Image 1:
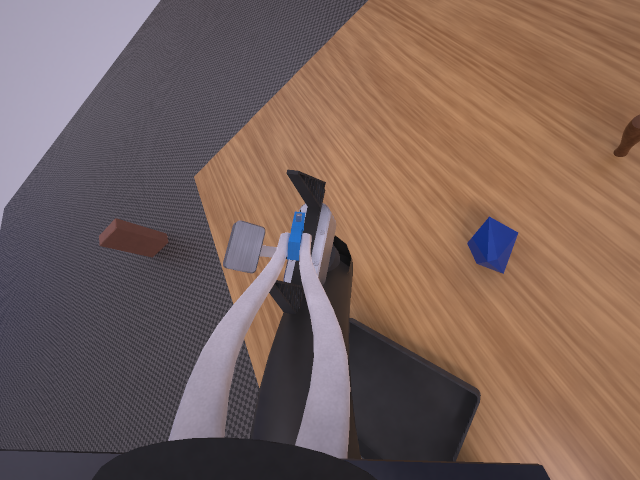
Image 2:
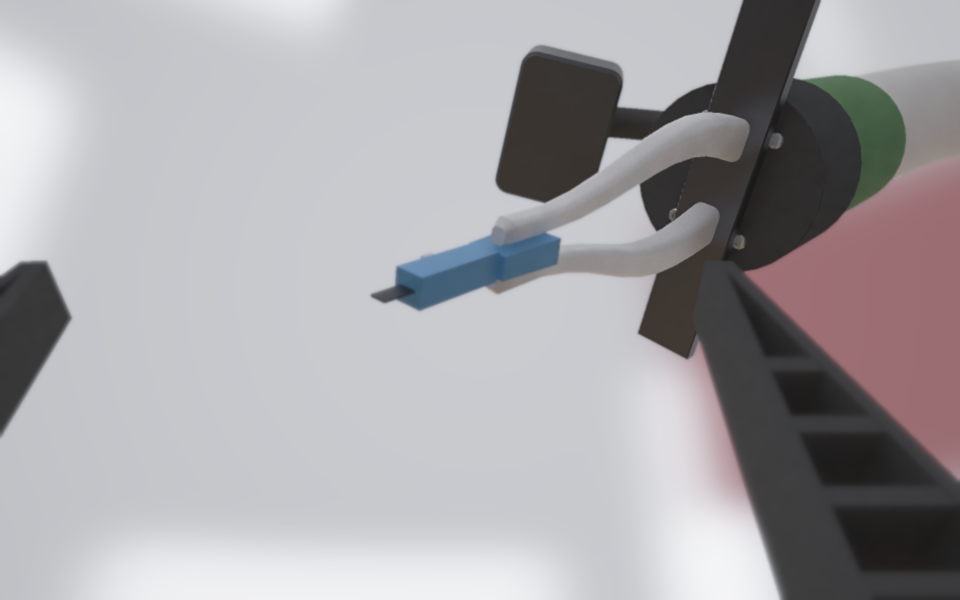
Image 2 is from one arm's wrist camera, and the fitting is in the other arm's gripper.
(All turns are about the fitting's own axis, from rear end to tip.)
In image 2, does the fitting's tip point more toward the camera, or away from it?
toward
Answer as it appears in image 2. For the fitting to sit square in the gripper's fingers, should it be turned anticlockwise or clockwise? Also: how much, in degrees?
clockwise, 5°
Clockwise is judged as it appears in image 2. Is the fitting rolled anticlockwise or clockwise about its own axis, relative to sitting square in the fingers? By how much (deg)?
anticlockwise, 5°
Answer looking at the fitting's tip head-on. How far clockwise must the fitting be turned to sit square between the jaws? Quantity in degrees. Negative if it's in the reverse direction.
5
